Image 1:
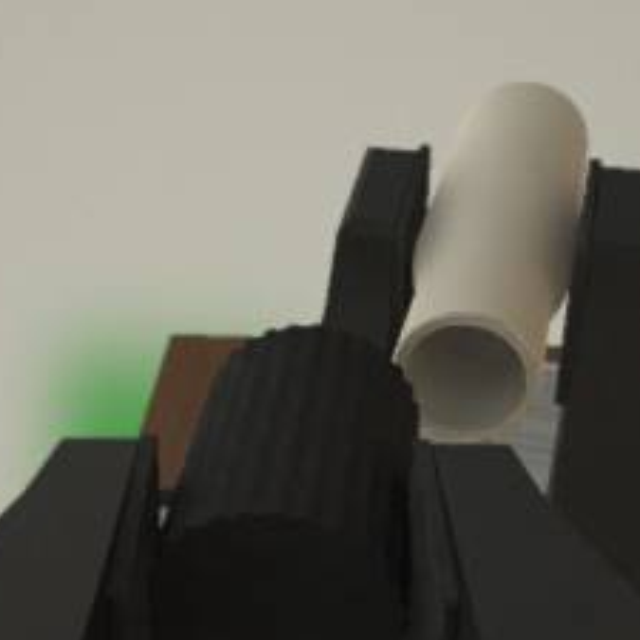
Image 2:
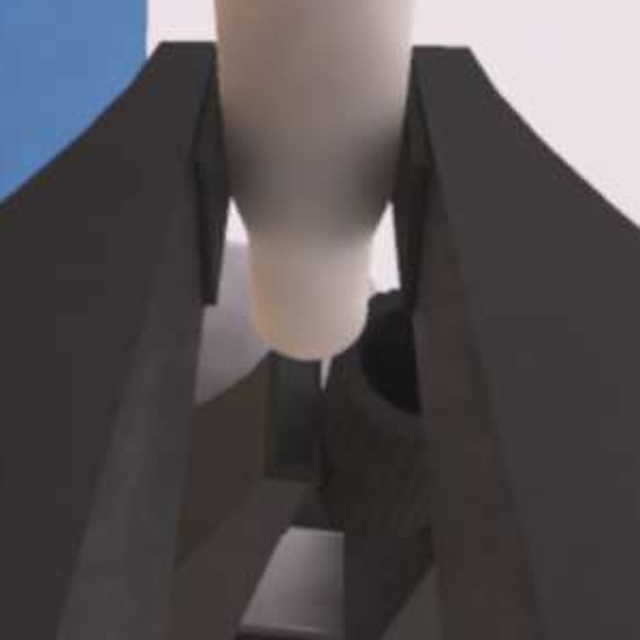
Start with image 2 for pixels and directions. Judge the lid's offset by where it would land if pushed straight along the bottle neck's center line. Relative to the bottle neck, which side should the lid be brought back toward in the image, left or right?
Left
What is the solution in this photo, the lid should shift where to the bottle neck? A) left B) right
A
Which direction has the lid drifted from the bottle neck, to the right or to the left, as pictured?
It has drifted to the right.
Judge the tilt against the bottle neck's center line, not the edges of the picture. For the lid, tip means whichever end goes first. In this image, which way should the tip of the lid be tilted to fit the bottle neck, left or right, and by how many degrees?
Left, 7 degrees
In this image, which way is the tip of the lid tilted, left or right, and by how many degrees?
Right, 7 degrees
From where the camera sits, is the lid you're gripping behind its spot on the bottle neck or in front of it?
In front
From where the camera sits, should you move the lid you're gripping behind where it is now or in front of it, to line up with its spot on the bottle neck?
Behind
